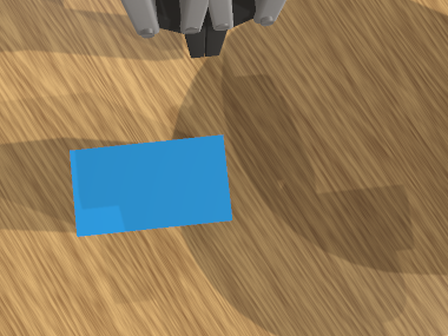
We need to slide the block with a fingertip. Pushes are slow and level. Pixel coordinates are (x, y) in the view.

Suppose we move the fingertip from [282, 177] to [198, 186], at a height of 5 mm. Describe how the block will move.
It slides along with almost no turn.
